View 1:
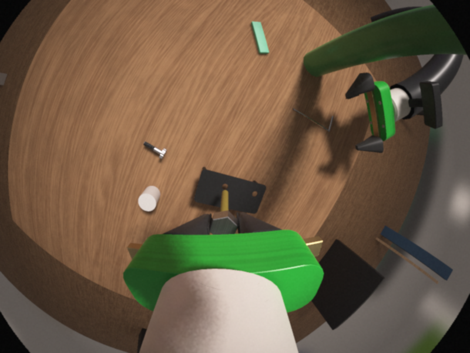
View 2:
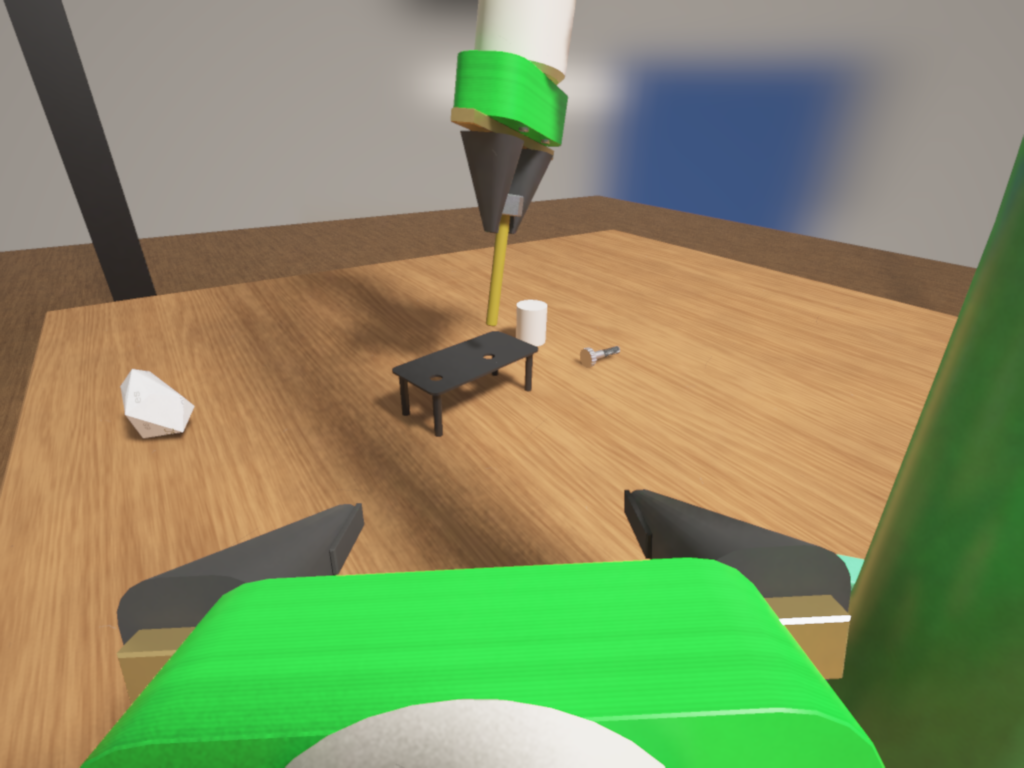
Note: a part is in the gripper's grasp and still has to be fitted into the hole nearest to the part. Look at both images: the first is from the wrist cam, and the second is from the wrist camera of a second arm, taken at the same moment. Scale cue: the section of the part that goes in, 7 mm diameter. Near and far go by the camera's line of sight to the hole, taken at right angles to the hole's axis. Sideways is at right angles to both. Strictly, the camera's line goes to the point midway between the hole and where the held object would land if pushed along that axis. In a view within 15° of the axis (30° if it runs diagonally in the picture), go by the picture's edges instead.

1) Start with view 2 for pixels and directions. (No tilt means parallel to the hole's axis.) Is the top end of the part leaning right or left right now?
Right

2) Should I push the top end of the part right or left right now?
Left

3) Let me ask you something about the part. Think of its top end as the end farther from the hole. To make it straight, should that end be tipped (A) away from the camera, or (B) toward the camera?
B

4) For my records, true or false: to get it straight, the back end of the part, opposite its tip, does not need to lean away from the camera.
True

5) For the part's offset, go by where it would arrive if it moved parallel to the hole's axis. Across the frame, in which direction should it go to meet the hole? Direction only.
left

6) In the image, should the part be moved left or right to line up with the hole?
Left

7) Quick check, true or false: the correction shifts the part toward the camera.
True

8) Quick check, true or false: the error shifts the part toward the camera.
False
